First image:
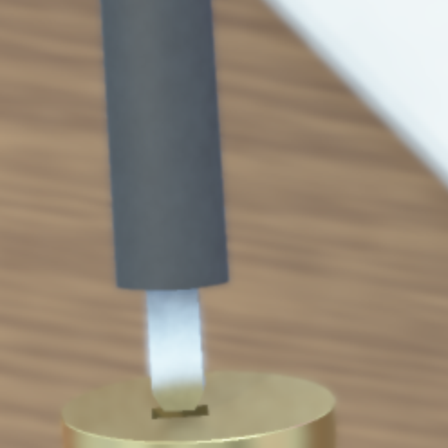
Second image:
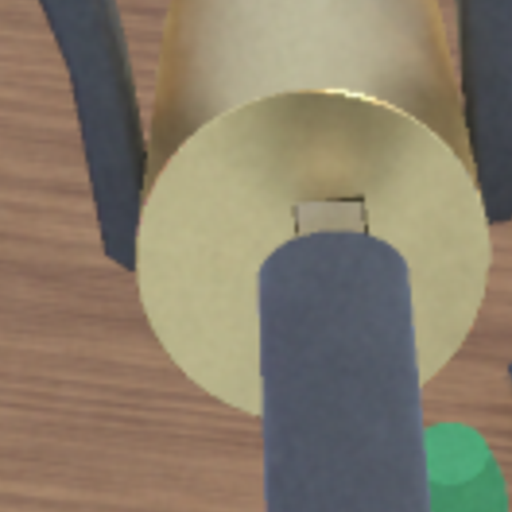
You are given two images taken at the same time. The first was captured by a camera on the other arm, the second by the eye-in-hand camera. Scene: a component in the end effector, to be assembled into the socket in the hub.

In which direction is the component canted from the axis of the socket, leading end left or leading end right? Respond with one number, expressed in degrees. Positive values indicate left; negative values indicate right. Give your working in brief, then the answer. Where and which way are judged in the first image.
Leading end at [180, 407]
30 mm back along its center line: [160, 74]
If it were straight, that would be at [160, 74]
The difference has a component of 0.0 px left
At about 11.56 px/mm, that's 0.0 / 11.56 = 0.0 mm
Its tail end leans asin(0.0 / 30) = 0° that way
Final answer: 0

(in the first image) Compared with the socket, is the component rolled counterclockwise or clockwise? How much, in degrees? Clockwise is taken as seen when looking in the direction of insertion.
5 degrees clockwise

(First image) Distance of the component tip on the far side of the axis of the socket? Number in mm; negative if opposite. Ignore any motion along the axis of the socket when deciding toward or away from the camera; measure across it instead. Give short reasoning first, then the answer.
The first image: leading end at [180, 407], socket at [180, 411]
The second image: leading end at [329, 214], socket at [331, 225]
Let g be the gap along the axis, d the offset away from the first image's camera, and s the offset to the right in the first image
s ≈ 0.0 mm
In the first image it looks 0.4 mm out along the axis: 0.97 g + 0.26 d = 0.4
In the second image it looks -0.8 mm out along the axis: 0.36 g + 0.93 d + 0.05 s = -0.8
Solving: g = 0.7 mm, d = -1.1 mm
Final answer: -1.1
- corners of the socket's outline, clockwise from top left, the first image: [151, 408], [207, 404], [209, 415], [152, 419]
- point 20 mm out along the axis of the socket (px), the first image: [167, 197]
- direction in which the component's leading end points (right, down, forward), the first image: [0.05, 0.96, 0.29]
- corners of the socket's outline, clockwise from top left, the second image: [292, 205], [364, 195], [369, 246], [298, 255]
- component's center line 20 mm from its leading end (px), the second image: [336, 326]
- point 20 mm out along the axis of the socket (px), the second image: [338, 338]
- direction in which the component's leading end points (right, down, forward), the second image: [0.02, -0.55, 0.84]
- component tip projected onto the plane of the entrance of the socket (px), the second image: [329, 211]
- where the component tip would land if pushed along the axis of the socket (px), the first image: [180, 414]
